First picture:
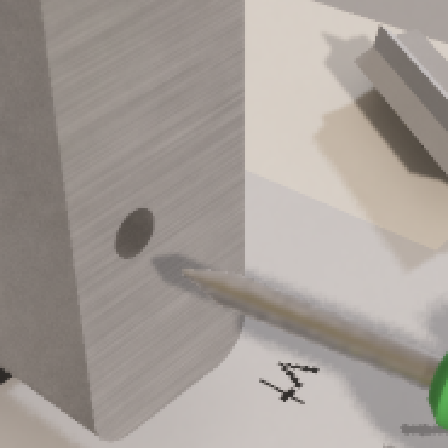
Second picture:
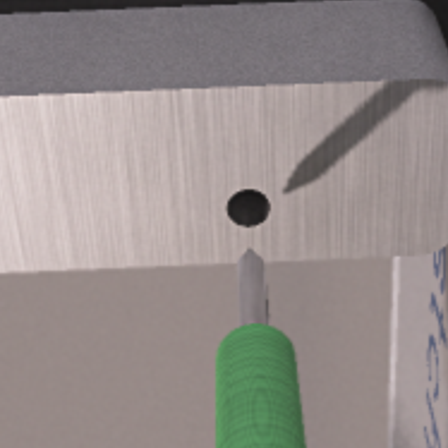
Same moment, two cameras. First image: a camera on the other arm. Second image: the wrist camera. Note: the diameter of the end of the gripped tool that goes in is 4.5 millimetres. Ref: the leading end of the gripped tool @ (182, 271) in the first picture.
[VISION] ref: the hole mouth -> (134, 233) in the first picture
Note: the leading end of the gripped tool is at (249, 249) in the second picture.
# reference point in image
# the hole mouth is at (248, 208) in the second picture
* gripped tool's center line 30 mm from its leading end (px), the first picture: (394, 356)
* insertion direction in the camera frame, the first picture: [-0.70, -0.45, 0.55]
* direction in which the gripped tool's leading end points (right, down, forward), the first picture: [-0.81, -0.37, 0.46]
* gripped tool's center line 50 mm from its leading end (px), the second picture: (258, 403)
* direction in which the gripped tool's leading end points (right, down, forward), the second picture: [-0.02, -0.46, 0.89]
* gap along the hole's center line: 10.5 mm
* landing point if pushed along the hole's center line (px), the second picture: (248, 216)
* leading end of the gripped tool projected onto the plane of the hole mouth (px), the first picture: (126, 238)
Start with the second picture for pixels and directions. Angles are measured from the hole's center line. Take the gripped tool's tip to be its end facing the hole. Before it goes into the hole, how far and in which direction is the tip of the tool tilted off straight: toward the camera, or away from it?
9° away from the camera
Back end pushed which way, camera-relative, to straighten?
Away from the camera.
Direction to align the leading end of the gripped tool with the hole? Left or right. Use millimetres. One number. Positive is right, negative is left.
0.1
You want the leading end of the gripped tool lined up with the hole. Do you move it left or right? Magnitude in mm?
right, 0.1 mm
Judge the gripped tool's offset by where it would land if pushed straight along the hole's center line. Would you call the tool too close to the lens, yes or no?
No
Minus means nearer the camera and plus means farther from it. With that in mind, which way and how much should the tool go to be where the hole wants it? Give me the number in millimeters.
-1.6 mm
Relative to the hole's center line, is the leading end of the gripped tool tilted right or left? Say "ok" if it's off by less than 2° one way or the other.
ok
